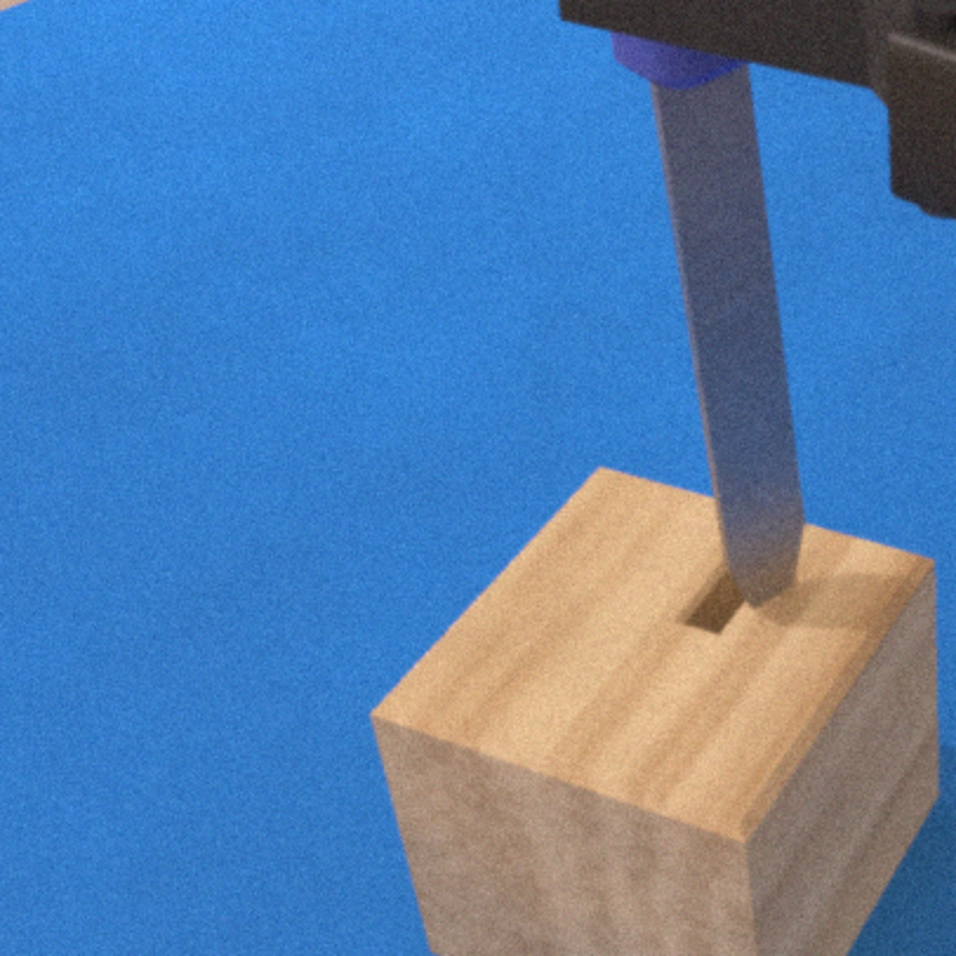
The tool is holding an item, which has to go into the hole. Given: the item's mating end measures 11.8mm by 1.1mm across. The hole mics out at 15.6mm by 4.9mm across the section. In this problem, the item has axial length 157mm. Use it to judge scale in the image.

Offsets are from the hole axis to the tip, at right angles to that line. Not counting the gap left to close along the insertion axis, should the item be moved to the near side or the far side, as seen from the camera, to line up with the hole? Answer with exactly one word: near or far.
far

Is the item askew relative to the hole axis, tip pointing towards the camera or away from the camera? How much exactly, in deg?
towards, 2°

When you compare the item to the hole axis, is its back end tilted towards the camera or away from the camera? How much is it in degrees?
away, 2°

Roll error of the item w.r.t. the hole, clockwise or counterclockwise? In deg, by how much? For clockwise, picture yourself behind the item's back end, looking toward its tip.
clockwise, 21°

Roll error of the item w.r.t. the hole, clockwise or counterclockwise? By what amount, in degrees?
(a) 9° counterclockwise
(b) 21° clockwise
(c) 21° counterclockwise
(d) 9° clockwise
b

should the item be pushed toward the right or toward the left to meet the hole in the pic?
toward the left

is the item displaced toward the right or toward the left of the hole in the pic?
toward the right

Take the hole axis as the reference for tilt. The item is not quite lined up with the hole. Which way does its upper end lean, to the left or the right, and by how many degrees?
To the left, 3°

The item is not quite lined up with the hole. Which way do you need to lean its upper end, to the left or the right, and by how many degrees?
To the right, 3°
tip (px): (772, 595)
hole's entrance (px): (732, 584)
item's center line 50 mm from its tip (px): (721, 229)
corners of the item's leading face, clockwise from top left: (750, 608), (791, 581), (794, 583), (753, 610)

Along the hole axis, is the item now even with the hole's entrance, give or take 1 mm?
yes
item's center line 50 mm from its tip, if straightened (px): (743, 237)
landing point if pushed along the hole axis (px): (772, 597)
